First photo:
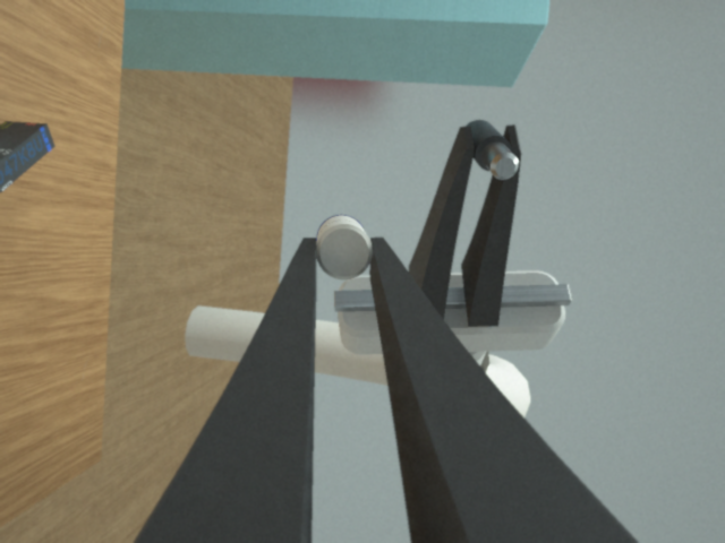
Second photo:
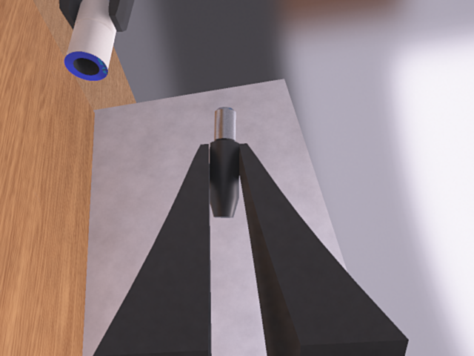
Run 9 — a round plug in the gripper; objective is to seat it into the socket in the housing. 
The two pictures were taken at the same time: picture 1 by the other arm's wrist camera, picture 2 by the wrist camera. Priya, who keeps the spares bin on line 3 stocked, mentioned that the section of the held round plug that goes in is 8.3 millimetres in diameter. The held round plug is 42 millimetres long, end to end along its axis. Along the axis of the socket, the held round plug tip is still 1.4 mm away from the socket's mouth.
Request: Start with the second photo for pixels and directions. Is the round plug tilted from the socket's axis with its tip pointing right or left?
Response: Left
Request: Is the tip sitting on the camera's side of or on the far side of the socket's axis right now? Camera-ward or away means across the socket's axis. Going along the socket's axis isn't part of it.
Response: Far side
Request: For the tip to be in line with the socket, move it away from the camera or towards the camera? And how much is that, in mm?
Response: Towards, 9 mm
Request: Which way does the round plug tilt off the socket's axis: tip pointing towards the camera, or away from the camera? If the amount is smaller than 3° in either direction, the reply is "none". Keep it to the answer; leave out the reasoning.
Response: Towards
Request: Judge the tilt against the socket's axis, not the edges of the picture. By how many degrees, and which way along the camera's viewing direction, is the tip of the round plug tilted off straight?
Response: 16.9° toward the camera
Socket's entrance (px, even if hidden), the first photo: x=341, y=239
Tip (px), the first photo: x=505, y=167
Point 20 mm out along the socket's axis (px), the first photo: x=339, y=232
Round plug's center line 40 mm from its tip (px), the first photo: x=475, y=133
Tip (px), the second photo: x=225, y=109
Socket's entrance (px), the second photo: x=86, y=66
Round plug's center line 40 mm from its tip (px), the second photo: x=223, y=210
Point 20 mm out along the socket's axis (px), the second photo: x=74, y=114
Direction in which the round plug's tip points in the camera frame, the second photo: [0.01, -0.99, 0.16]
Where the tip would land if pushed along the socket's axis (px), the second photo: x=225, y=106
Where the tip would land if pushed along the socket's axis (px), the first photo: x=506, y=167
